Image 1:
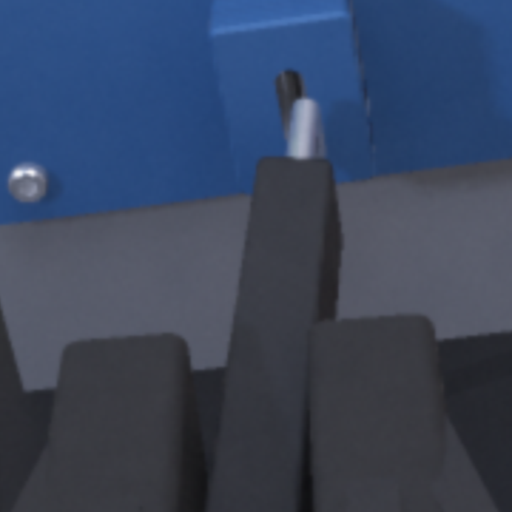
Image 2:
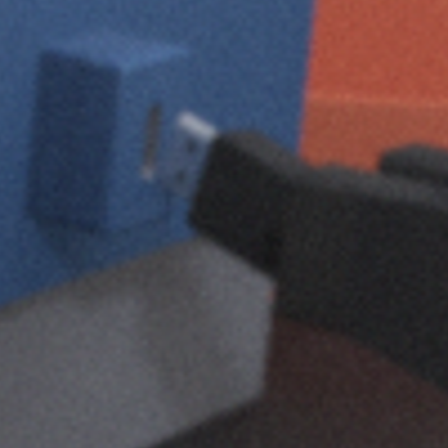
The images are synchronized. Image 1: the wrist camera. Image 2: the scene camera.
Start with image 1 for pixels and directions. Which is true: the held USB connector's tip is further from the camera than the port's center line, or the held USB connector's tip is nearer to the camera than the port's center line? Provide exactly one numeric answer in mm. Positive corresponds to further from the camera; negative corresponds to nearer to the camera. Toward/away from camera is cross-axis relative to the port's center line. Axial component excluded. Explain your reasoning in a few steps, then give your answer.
Image 1: leading end at (309, 126), port at (294, 108)
Image 2: leading end at (173, 148), port at (151, 141)
Let g be the gap along the axis, d the offset away from image 1's camera, and s the offset to the right in image 1
s ≈ 1.3 mm
In image 1 it looks 1.6 mm out along the axis: 0.64 g + 0.77 d - 0.01 s = 1.6
In image 2 it looks 0.2 mm across the axis (down is positive): 0.98 d - 0.19 s = 0.2
Solving: g = 2.0 mm, d = 0.5 mm
=> 0.5

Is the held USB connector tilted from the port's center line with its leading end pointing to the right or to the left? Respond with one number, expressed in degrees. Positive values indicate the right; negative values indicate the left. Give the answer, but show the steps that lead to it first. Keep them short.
Leading end at (309, 126)
30 mm back along its center line: (267, 484)
If it were straight, that would be at (326, 426)
The difference has a component of 62.4 px to the left
At about 14.03 px/mm, that's 62.4 / 14.03 = 4.4 mm
Its back end leans asin(4.4 / 30) = 8° that way, so its leading end points to the right
=> 8

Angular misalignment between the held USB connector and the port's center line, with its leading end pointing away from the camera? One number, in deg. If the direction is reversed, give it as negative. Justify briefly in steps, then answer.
If it were straight, the held USB connector would be seen about 40° from end-on
It's seen about 53° from end-on
Its back end leans 53 - 40 = 13° further from the camera, so its leading end points nearer to the camera
=> -13

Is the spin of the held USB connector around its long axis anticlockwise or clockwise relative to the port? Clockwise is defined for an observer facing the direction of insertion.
clockwise

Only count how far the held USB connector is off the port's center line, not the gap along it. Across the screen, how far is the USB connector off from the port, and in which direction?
1.3 mm to the right

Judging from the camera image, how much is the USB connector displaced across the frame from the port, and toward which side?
1.3 mm toward the right

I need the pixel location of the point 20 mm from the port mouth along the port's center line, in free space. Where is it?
(301, 282)

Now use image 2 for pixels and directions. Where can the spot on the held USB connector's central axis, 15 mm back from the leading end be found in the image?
(269, 207)

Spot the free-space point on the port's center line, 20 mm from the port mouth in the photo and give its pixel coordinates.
(306, 179)

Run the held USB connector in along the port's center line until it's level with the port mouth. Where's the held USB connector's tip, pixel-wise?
(158, 144)

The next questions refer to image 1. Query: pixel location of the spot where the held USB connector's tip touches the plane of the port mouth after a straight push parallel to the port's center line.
(308, 111)

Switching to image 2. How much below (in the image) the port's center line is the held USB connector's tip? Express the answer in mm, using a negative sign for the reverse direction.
0.2
